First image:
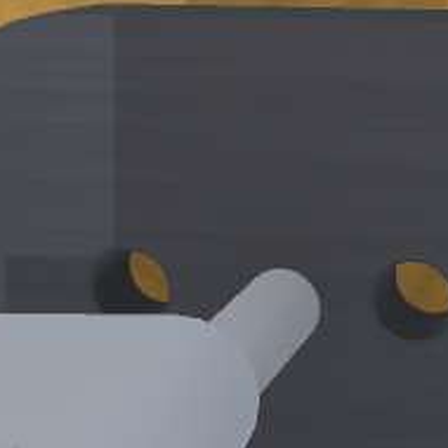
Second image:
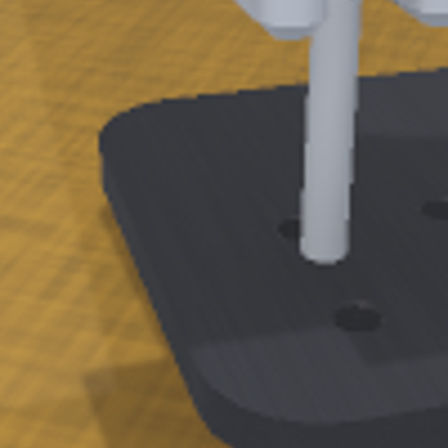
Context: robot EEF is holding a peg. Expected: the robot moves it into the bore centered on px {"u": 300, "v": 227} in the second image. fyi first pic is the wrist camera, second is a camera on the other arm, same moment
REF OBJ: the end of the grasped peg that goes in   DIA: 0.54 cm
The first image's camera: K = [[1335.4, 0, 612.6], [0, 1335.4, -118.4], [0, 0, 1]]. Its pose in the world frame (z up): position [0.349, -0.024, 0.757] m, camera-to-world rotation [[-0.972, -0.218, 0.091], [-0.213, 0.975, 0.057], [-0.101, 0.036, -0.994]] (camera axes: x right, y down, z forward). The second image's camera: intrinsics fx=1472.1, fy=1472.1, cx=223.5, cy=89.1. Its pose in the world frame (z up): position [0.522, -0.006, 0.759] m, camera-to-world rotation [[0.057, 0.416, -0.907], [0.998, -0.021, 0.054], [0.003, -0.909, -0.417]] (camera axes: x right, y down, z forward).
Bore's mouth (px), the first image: (412, 303)
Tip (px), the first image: (281, 307)
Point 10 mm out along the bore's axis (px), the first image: (372, 359)
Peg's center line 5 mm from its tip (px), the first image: (254, 335)
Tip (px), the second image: (323, 250)
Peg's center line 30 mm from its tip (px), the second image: (336, 13)
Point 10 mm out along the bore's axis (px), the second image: (302, 155)
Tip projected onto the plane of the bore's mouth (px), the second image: (323, 263)
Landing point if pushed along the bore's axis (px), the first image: (290, 298)

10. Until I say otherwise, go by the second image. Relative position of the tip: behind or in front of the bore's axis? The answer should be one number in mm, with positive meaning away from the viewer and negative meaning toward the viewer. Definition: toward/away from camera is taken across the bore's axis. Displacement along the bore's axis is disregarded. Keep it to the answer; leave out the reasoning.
-8.2

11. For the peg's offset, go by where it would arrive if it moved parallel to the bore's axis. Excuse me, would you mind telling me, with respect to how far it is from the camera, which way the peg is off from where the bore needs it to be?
Too near the camera

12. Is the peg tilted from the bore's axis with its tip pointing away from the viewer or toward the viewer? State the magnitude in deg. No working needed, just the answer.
Toward, 0.2°

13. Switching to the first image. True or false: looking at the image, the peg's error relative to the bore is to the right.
False

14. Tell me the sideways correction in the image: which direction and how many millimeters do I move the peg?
Right, 8.7 mm
